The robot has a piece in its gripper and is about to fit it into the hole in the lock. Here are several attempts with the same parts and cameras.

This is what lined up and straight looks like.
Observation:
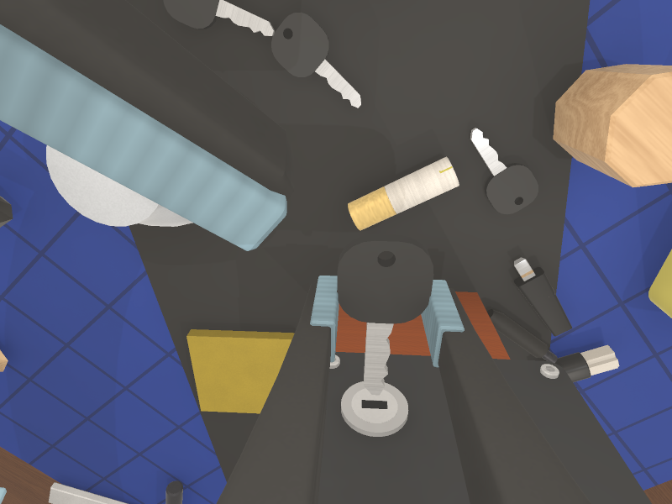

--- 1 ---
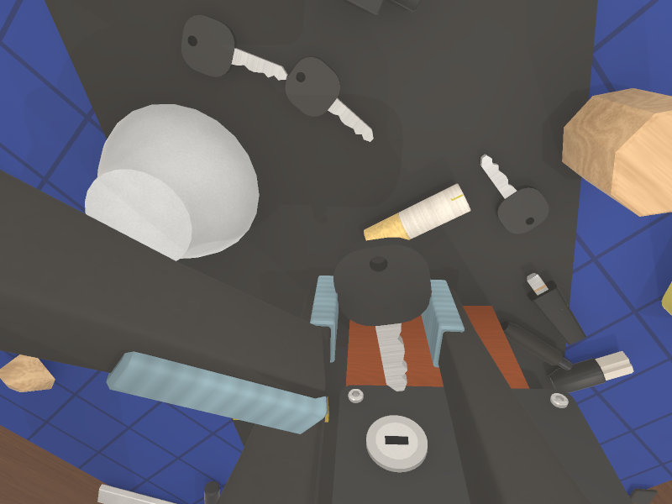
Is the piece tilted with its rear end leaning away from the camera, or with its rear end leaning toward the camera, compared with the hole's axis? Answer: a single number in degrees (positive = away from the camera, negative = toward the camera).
-2
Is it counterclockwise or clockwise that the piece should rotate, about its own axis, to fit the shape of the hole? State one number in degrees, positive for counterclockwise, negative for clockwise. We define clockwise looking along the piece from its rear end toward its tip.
-1
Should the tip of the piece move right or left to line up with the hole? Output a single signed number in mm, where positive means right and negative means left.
-0.2
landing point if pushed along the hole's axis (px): (397, 444)

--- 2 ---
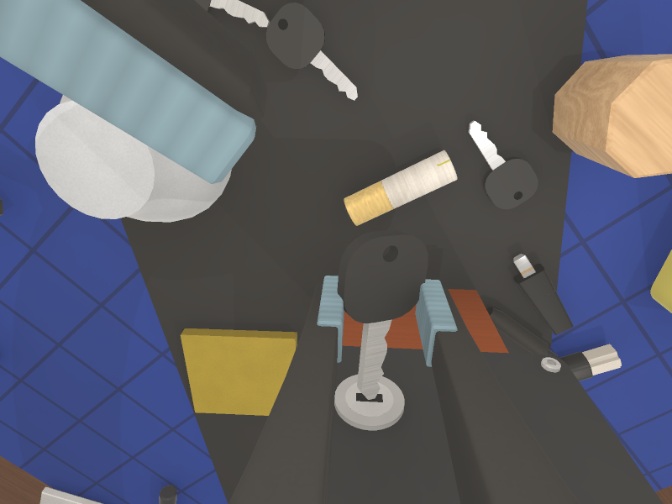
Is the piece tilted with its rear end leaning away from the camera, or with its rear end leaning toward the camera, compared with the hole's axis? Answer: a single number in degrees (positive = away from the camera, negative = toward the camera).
5
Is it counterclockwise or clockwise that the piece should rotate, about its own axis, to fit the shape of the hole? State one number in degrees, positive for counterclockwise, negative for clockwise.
-26
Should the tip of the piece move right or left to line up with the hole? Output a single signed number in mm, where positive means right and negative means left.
0.0
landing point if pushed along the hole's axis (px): (369, 397)

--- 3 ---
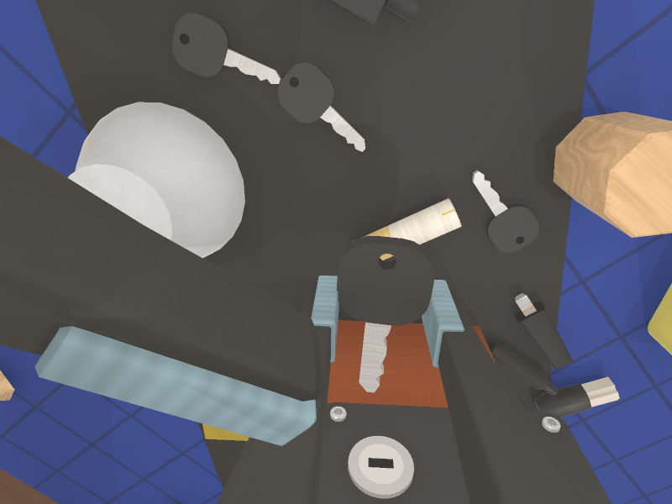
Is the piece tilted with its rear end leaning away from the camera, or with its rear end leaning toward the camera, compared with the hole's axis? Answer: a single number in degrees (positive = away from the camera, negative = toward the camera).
-3
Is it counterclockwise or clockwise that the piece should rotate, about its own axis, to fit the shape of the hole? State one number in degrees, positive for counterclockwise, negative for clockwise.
4
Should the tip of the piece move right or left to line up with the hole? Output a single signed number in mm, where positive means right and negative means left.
4.4
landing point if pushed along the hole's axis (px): (366, 444)

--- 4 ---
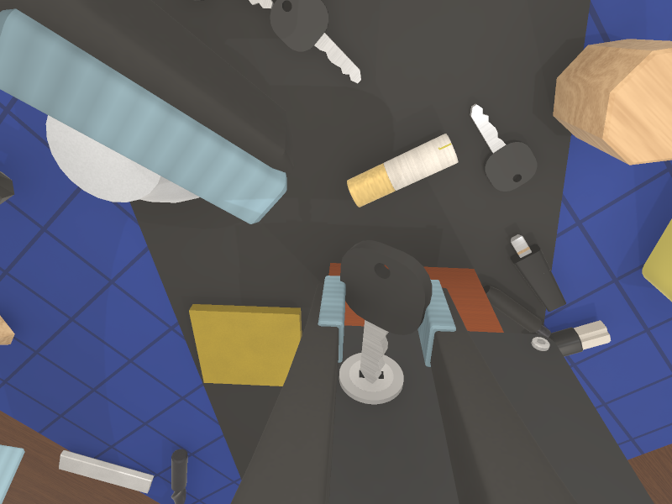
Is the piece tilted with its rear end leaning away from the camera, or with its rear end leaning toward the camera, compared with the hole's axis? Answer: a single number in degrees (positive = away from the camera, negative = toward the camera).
-8
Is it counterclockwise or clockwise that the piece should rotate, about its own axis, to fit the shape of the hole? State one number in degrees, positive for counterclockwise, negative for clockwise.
32
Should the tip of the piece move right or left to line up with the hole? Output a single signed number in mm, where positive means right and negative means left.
-0.2
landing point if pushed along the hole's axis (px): (371, 379)

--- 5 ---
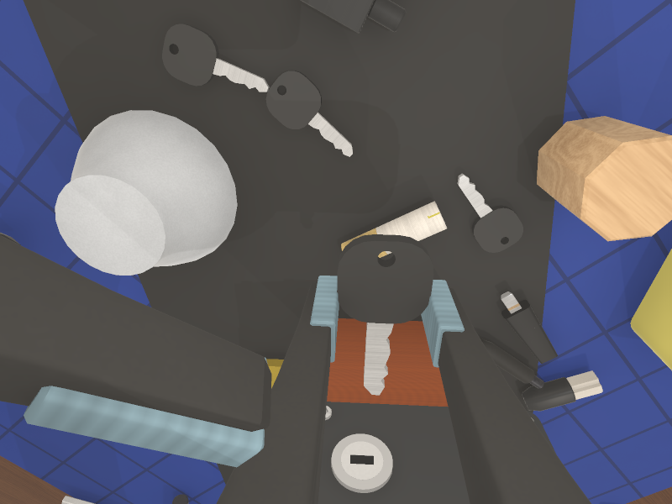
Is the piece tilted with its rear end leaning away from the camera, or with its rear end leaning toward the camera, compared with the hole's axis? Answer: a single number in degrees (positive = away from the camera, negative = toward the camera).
1
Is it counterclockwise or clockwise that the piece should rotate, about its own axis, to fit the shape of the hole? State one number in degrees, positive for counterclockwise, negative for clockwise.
0
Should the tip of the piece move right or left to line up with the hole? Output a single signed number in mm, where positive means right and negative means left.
-2.6
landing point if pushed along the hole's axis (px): (370, 459)

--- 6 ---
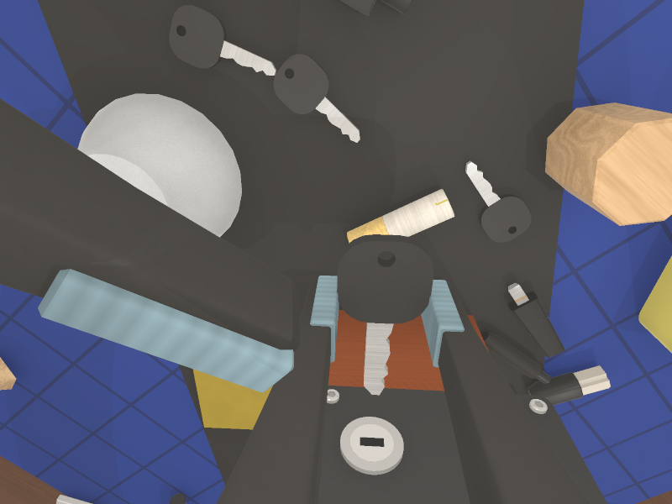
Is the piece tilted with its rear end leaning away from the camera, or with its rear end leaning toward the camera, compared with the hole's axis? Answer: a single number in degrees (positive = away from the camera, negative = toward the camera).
0
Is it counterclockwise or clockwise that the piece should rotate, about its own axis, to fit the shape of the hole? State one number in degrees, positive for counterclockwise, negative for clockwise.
0
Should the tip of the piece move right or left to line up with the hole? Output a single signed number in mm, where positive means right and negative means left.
0.1
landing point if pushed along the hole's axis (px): (371, 442)

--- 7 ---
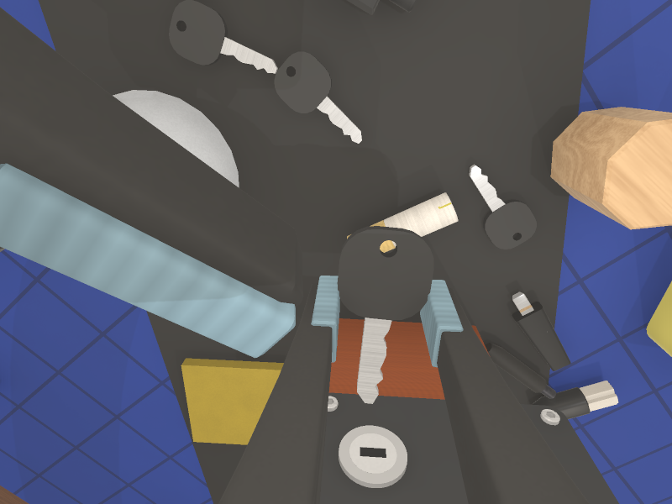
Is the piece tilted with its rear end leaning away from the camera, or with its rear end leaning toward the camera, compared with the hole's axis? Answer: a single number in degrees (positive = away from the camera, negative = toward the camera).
9
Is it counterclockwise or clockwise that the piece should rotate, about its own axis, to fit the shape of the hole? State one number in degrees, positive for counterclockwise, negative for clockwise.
0
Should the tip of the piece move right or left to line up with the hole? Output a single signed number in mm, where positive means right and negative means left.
2.3
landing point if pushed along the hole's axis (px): (364, 446)
